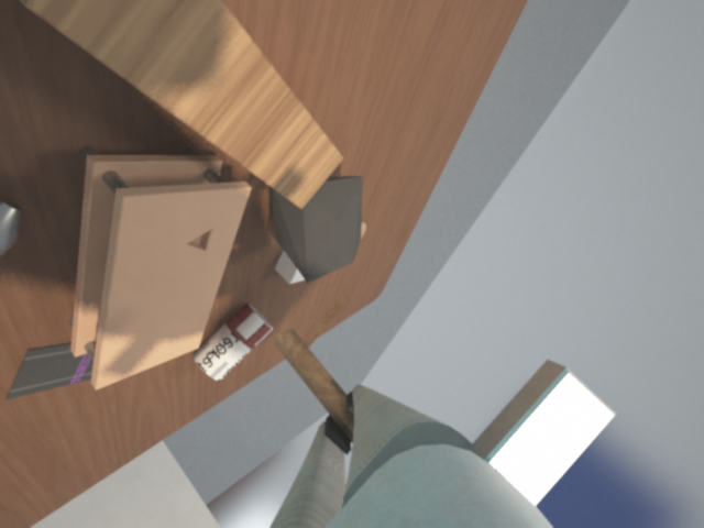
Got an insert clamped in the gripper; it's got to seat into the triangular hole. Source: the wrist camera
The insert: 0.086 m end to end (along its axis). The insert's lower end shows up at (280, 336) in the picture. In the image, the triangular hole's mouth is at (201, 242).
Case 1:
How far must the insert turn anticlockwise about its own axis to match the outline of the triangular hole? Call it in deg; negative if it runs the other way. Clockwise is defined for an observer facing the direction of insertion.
35
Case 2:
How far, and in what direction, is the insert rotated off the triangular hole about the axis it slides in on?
35 degrees clockwise
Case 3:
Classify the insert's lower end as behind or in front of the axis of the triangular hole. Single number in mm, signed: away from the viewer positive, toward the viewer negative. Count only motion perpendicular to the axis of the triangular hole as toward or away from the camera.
9.4
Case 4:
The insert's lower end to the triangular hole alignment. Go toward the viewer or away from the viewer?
toward
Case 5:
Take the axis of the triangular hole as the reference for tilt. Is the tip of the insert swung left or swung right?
It's swung right.
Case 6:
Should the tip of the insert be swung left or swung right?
It should be swung left.
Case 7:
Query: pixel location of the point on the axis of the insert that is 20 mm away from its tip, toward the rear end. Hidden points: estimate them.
(314, 377)
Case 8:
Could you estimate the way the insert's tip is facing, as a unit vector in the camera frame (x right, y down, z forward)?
[-0.65, -0.67, 0.36]
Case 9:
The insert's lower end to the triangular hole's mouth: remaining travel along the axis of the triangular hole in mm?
48.2 mm
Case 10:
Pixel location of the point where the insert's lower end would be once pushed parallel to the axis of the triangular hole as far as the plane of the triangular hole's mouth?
(207, 256)
